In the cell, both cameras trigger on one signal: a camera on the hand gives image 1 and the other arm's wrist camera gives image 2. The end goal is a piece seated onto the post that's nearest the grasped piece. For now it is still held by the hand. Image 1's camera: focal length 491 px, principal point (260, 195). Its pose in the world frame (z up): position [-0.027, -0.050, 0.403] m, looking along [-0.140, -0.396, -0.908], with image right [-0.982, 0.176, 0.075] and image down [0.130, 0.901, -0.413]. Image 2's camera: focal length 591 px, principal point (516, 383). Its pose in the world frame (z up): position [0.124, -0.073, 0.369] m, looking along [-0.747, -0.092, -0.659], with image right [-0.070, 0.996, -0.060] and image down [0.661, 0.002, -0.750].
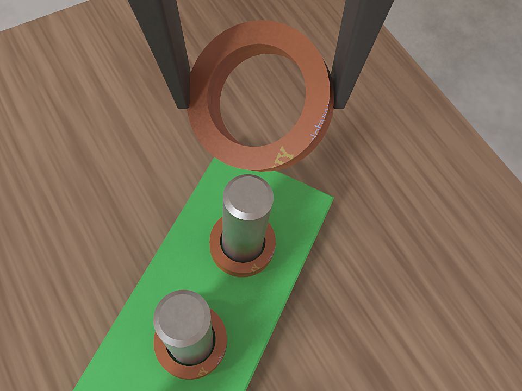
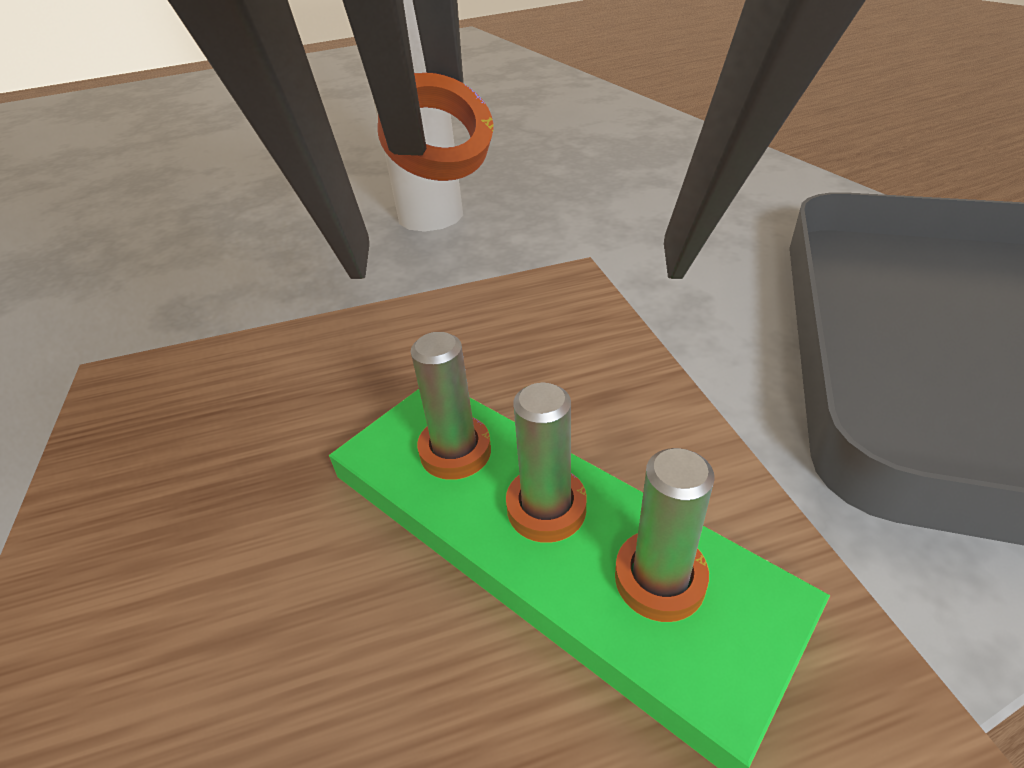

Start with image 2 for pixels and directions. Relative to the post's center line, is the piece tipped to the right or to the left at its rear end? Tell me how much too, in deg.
13 deg right
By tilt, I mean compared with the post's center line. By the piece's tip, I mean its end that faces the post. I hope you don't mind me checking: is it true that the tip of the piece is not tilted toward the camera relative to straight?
Yes
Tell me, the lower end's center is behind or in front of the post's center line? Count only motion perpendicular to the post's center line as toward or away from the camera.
in front
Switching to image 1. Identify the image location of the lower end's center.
(264, 101)
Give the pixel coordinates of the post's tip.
(248, 194)
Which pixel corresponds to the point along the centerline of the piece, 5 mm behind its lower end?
(258, 97)
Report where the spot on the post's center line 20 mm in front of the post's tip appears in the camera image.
(251, 169)
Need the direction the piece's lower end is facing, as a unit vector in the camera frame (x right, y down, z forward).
[0.28, 0.00, 0.96]
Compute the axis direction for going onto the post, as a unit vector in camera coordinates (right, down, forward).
[-0.07, 0.41, 0.91]
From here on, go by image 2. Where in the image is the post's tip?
(435, 343)
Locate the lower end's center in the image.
(433, 136)
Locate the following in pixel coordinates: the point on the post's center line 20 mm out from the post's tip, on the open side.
(426, 298)
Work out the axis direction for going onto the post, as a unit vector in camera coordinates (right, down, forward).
[0.06, 0.75, 0.66]
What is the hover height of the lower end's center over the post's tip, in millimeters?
75.4
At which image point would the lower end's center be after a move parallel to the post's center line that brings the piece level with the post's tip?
(464, 347)
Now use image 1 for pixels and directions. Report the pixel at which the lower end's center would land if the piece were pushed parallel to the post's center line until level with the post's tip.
(247, 223)
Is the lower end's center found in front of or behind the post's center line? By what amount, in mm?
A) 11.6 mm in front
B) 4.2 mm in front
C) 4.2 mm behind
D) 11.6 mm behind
A
